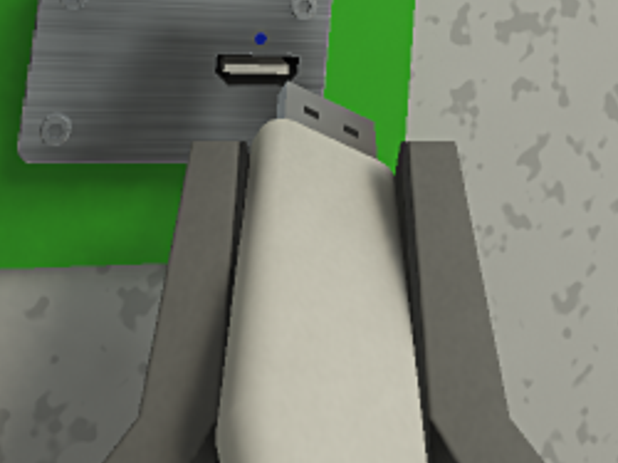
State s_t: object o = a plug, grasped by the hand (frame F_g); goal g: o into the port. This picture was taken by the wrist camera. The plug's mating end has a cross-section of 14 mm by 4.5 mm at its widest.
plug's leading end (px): (323,111)
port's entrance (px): (257,70)
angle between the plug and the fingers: 28 deg
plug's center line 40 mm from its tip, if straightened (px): (436,254)
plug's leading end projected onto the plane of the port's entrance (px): (284,63)

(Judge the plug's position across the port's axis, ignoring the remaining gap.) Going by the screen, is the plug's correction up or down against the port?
The correction is down on the screen.

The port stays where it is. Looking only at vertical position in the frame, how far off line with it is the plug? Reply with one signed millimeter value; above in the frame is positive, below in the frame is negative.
+0.8 mm

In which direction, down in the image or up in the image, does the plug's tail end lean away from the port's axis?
down

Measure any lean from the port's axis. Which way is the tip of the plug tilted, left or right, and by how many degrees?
Right, 14 degrees

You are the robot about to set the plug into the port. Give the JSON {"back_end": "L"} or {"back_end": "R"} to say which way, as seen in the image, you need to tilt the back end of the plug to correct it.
{"back_end": "R"}

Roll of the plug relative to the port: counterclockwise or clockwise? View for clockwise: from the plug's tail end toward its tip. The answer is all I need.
clockwise
